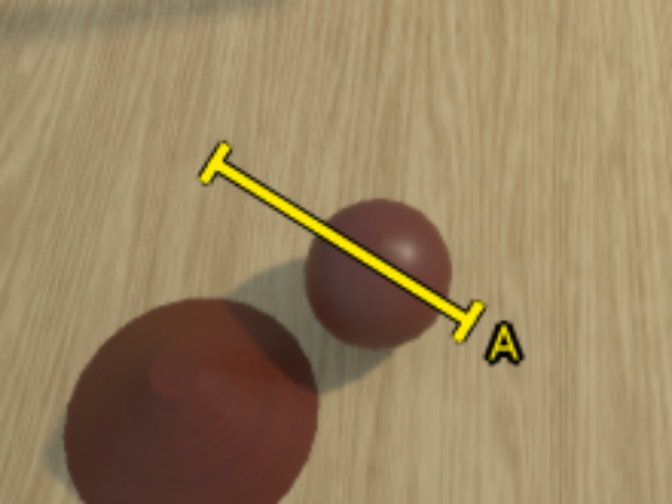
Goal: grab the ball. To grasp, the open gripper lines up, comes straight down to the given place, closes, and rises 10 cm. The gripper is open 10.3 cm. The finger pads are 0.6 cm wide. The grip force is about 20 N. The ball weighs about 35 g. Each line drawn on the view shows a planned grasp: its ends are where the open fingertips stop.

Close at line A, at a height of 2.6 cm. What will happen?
It's held firmly, and lifts cleanly.
